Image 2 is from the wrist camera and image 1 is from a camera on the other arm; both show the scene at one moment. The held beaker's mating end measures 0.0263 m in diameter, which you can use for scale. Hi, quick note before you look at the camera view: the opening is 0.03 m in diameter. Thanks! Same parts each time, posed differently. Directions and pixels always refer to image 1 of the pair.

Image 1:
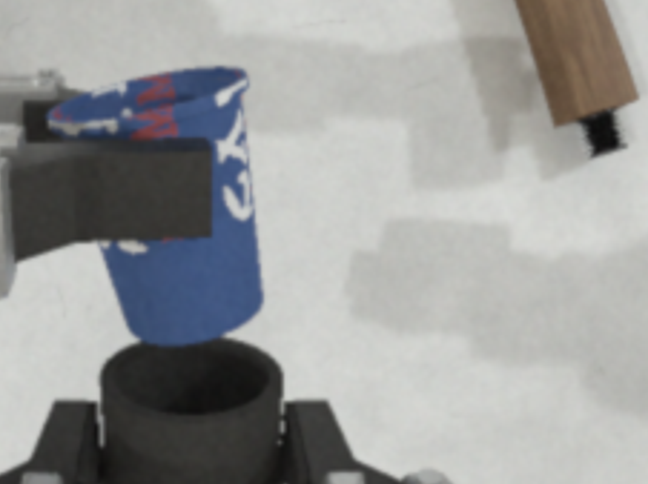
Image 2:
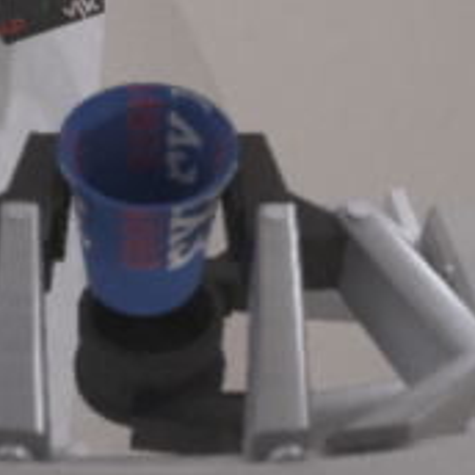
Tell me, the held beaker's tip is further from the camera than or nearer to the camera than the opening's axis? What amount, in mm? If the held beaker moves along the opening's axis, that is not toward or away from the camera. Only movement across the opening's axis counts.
2 mm further

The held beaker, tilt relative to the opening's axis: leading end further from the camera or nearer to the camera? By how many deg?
1.3° further
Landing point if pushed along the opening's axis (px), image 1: (194, 369)
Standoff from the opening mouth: 13 mm

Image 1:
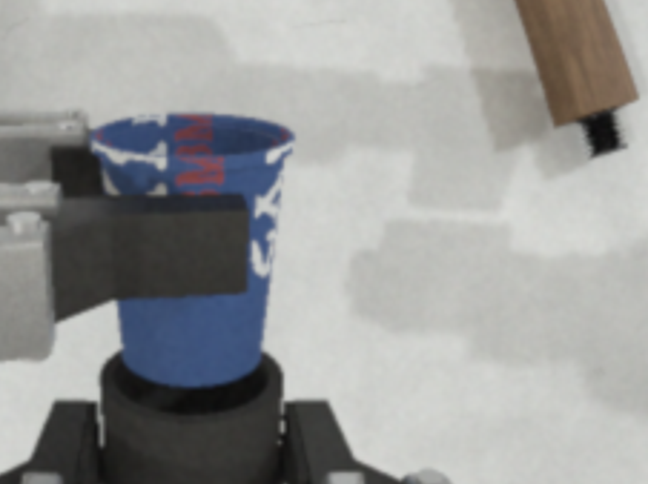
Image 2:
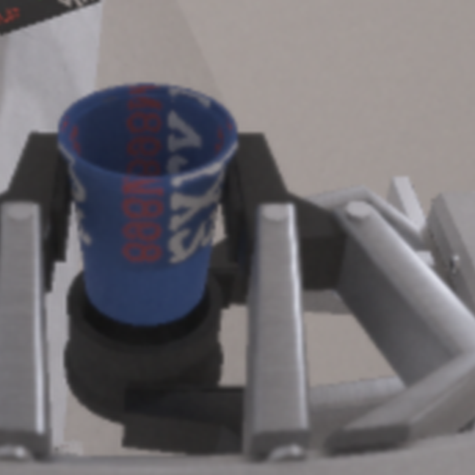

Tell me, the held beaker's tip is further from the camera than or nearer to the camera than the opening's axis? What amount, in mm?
0 mm

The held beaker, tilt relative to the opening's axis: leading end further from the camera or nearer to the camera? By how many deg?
0.0°
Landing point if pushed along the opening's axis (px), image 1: (191, 374)
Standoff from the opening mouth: 5 mm

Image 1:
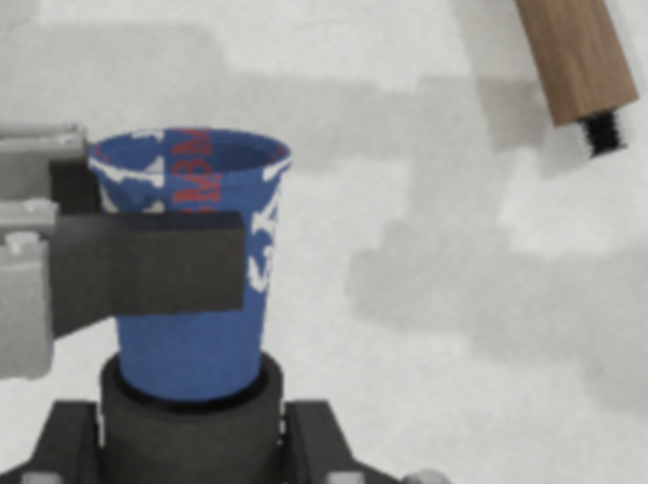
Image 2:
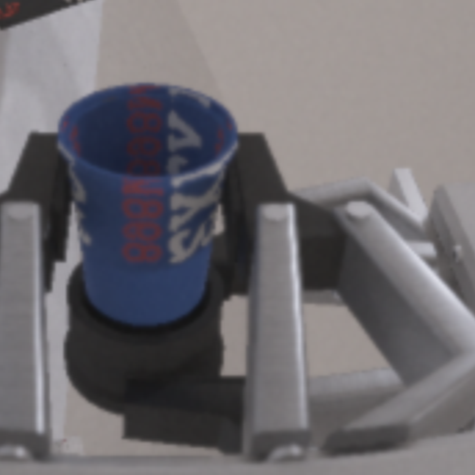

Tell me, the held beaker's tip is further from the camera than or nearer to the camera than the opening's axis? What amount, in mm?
0 mm

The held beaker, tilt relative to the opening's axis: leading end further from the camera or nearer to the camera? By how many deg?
0.0°
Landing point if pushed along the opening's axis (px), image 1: (189, 374)
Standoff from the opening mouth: 2 mm

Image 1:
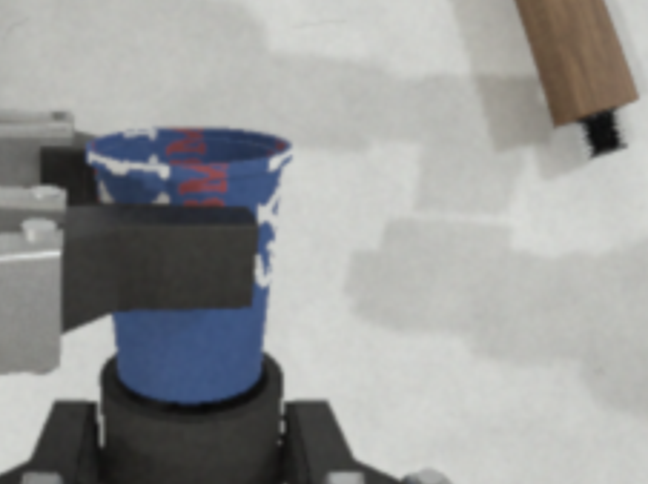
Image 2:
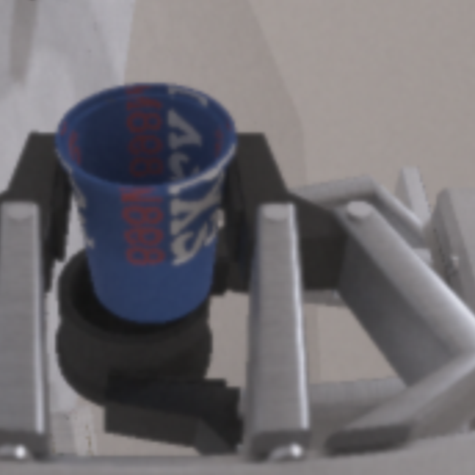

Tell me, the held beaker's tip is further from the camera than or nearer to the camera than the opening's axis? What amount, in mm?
4 mm nearer

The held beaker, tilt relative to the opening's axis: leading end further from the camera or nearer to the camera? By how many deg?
2.6° nearer
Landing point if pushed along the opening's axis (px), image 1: (189, 385)
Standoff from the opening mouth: 4 mm

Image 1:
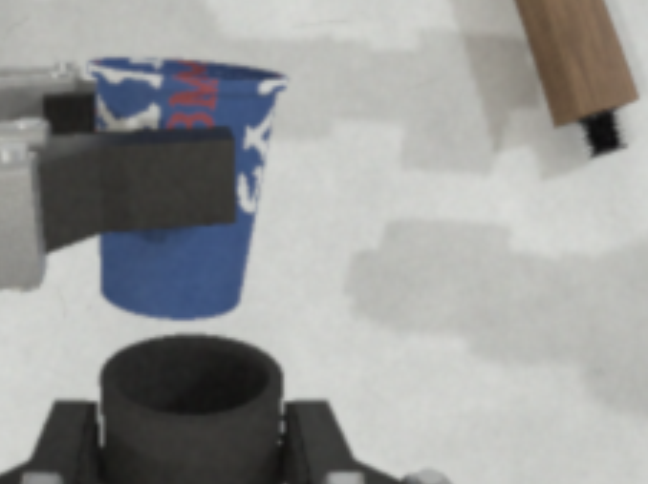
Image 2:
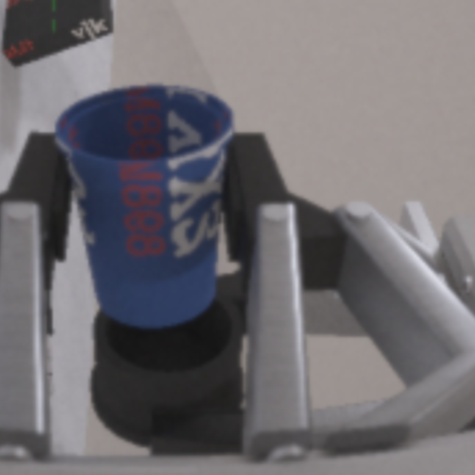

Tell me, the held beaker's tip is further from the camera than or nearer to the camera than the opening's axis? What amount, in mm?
3 mm further

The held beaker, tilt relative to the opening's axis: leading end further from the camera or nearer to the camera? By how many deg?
3.0° nearer
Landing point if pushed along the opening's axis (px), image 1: (170, 366)
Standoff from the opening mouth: 16 mm
